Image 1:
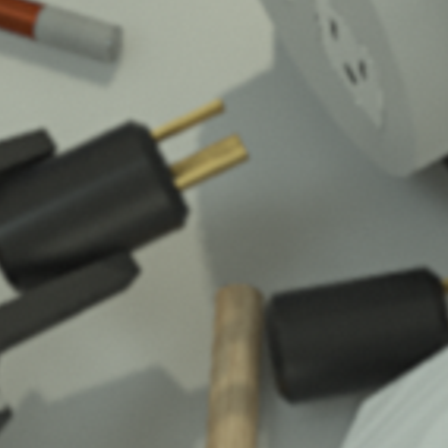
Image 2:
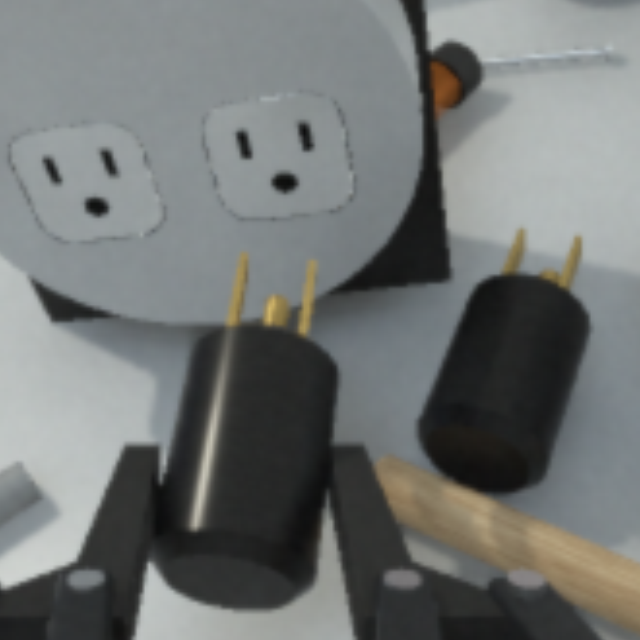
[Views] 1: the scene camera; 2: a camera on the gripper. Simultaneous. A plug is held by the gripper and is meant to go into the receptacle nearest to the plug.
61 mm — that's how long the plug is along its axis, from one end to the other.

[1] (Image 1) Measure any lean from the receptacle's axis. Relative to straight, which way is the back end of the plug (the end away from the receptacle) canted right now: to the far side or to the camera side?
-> Far side
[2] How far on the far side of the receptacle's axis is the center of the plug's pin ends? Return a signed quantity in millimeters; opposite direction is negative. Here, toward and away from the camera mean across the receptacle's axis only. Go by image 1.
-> 5.3
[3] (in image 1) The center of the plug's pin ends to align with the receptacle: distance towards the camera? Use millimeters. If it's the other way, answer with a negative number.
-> 5.3
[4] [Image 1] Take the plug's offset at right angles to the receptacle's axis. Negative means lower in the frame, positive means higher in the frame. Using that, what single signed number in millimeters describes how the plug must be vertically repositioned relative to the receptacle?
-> +2.8 mm
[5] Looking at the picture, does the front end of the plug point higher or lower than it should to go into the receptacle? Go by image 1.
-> lower
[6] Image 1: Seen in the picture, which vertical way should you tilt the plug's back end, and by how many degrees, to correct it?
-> Down, 2°
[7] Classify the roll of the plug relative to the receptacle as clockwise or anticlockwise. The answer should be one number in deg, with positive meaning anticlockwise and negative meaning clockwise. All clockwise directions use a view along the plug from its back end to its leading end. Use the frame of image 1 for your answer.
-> -12
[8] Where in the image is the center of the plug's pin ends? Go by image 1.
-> x=238, y=134
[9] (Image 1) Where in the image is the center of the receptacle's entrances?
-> x=349, y=61
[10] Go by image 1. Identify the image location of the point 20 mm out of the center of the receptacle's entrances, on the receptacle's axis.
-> x=273, y=101
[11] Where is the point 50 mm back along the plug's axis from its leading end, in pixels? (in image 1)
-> x=39, y=231
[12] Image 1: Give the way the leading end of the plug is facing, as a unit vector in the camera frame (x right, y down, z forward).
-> [0.89, -0.44, 0.07]
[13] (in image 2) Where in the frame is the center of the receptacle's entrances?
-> x=279, y=160
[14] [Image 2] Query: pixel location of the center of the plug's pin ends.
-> x=278, y=282
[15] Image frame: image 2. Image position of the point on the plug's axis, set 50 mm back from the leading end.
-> x=238, y=523
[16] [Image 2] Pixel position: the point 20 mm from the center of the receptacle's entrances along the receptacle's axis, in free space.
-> x=275, y=225
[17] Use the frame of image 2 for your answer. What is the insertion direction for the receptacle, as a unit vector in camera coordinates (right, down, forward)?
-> [0.06, -0.73, 0.68]
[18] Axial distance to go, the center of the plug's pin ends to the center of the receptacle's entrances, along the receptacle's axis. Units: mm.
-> 29.7 mm
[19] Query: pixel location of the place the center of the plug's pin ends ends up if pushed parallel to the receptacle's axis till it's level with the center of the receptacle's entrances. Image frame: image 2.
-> x=284, y=183
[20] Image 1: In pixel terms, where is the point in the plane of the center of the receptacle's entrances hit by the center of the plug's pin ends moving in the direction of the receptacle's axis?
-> x=350, y=74
